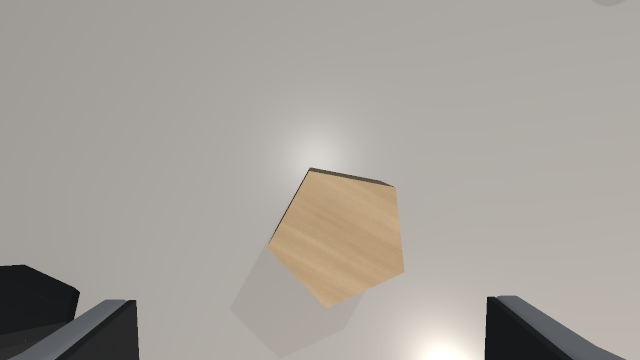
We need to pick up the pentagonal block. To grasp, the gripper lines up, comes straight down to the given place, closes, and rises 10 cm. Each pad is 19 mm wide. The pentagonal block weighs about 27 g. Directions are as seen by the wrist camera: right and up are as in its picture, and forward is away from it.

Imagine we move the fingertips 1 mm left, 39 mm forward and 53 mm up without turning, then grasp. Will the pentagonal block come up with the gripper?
No.

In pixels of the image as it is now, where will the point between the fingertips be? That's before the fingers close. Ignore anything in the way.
[313, 145]

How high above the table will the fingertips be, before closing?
17 mm

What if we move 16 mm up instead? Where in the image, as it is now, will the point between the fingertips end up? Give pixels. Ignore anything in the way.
[313, 272]

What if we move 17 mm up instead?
[313, 266]

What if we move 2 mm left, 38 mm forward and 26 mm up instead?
[311, 216]

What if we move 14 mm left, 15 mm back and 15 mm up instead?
[248, 294]

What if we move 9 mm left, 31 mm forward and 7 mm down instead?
[289, 313]
